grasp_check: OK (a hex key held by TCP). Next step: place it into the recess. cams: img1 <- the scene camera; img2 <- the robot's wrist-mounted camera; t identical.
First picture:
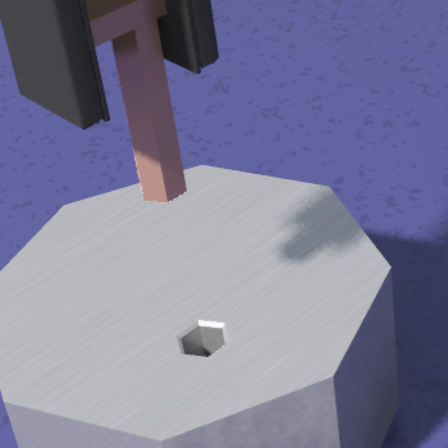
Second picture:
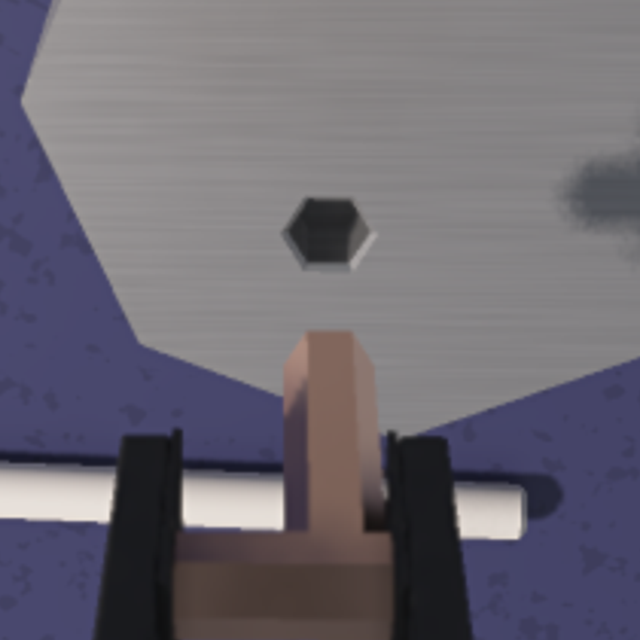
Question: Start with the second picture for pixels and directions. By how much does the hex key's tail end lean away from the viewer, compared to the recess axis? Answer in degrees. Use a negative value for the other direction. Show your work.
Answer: If it were straight, the hex key would be seen about 29° from end-on
It's seen about 29° from end-on
Its tail end leans 29 - 29 = 0°
So: 0
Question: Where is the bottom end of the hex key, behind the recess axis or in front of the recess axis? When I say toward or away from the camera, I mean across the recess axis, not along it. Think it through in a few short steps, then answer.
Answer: The second picture: tip at (328, 362), recess at (329, 234)
The first picture: tip at (164, 191), recess at (203, 338)
Let g be the gap along the axis, d the offset away from the second picture's camera, and s the offset to the right in the second picture
s ≈ -0.4 mm
In the second picture it looks 12.0 mm out along the axis: 0.44 g + 0.9 d = 12.0
In the first picture it looks 25.7 mm out along the axis: 0.74 g - 0.54 d + 0.39 s = 25.7
Solving: g = 32.9 mm, d = -2.8 mm
So: In front
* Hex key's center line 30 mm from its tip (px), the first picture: (134, 36)
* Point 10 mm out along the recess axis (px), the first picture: (195, 297)
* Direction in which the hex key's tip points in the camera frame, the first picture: [0.04, 0.83, 0.55]
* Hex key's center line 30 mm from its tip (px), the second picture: (334, 546)
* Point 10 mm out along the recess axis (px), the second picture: (330, 276)
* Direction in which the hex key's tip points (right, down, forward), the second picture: [0.02, -0.40, 0.92]
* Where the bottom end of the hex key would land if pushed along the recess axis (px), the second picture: (324, 211)
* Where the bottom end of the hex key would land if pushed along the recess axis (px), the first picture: (191, 333)
